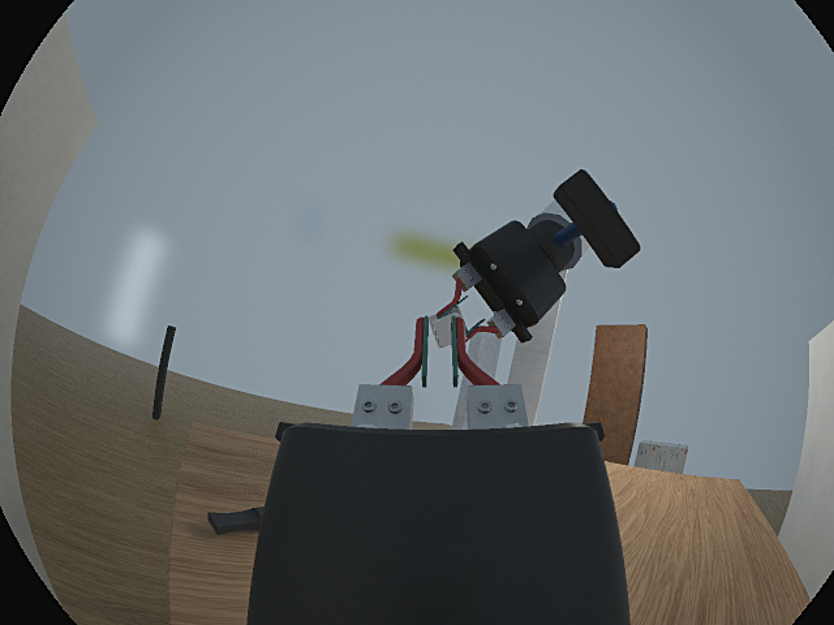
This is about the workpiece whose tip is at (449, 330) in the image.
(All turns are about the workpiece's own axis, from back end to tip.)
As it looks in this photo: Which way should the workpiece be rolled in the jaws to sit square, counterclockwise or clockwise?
Counterclockwise
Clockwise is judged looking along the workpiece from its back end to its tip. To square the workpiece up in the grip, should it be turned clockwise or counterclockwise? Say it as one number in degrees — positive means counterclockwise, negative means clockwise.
-16
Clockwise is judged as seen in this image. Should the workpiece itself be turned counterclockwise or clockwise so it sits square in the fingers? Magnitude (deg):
Counterclockwise, 16 degrees
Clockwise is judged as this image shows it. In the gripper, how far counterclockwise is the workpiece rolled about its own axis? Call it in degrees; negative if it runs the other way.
-16
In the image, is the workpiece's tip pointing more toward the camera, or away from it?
Toward
